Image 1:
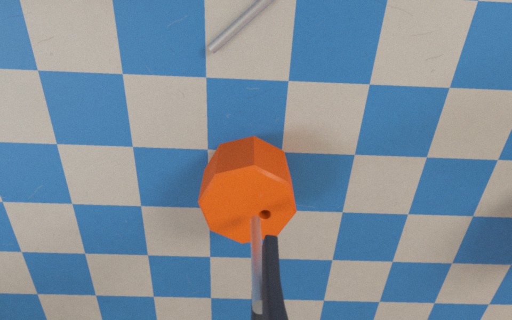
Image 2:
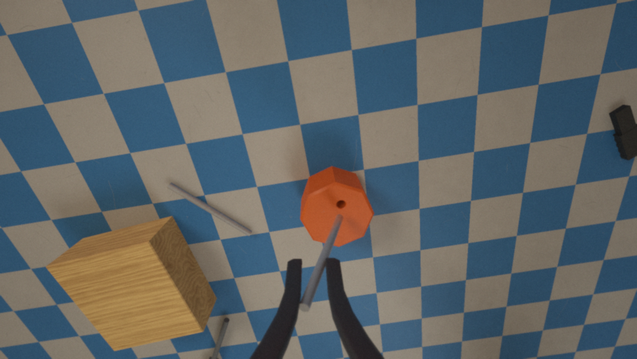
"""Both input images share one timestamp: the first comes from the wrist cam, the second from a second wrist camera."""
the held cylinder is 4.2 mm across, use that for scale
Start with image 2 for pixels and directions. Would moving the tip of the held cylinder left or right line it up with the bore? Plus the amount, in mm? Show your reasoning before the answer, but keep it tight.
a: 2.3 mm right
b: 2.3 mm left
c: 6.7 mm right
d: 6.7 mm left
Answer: Leading end at [339, 217], bore at [341, 204]
Gap along the axis ≈ 5.8 mm
Pushed straight in, it lands at [338, 212]
Its miss has a component of 4.1 px left
Scale that way ≈ 1.76 px/mm
Offset = 4.1 / 1.76 = 2.3 mm
Answer: a
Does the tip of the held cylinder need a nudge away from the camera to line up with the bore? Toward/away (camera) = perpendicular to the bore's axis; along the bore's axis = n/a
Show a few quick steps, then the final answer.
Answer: Image 2: leading end at [339, 217], bore at [341, 204]
Image 1: leading end at [255, 220], bore at [265, 215]
Let g be the gap along the axis, d the offset away from image 2's camera, and s the offset to the right in image 2
s ≈ -2.3 mm
In image 2 it looks 6.6 mm out along the axis: 0.48 g + 0.88 d + 0.01 s = 6.6
In image 1 it looks 1.8 mm out along the axis: 0.64 g - 0.03 d + 0.77 s = 1.8
Solving: g = 5.8 mm, d = 4.4 mm
Answer: No
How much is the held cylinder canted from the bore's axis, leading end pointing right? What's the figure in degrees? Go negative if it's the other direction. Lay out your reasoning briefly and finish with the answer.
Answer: Leading end at [339, 217]
50 mm back along its center line: [312, 285]
If it were straight, that would be at [353, 284]
The difference has a component of 40.1 px left
At about 2.57 px/mm, that's 40.1 / 2.57 = 15.6 mm
Its tail end leans asin(15.6 / 50) = 18° that way, so its leading end points right
Answer: 18
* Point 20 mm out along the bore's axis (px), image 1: [266, 248]
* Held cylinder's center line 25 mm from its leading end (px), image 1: [256, 246]
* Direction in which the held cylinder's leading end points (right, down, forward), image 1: [-0.02, -0.22, 0.97]
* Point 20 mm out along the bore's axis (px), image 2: [345, 223]
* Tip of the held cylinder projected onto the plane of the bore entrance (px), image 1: [255, 211]
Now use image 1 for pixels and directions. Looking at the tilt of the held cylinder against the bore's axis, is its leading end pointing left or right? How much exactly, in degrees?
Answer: 1° left
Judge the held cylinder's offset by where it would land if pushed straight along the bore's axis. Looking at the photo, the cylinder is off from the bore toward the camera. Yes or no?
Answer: Yes
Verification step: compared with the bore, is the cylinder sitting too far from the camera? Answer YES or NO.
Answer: NO
